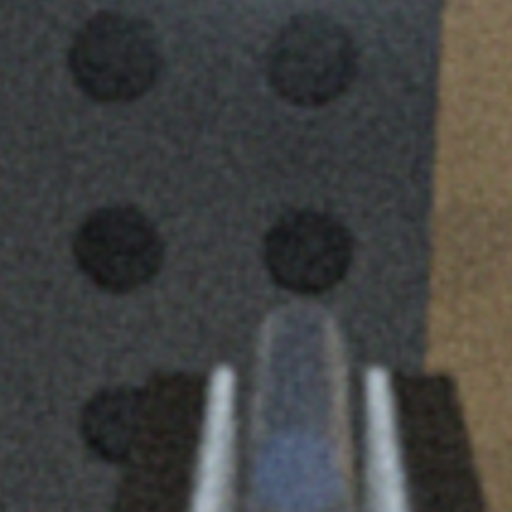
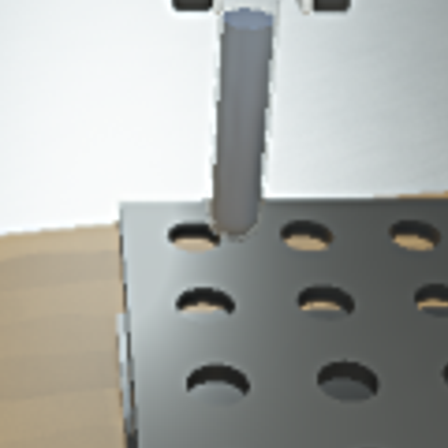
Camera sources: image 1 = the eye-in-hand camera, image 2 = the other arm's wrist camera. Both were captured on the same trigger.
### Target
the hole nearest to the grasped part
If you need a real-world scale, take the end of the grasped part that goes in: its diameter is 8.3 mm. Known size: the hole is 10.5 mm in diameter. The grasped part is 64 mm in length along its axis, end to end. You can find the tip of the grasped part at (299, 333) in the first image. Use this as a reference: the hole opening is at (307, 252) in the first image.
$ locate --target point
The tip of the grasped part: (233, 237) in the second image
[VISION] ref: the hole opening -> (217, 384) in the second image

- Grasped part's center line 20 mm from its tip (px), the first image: (299, 403)
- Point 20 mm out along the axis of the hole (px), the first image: (308, 302)
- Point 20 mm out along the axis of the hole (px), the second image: (224, 285)
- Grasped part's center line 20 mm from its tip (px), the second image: (241, 119)
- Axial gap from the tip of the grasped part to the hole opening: 0.029 m
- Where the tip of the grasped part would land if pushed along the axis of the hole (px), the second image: (223, 382)
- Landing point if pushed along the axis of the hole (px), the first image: (299, 256)

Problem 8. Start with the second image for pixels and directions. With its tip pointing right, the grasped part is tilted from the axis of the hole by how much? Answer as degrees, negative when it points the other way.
0

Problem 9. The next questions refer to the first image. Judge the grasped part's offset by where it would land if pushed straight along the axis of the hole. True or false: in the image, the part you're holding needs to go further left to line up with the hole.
False

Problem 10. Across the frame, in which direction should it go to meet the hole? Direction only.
right
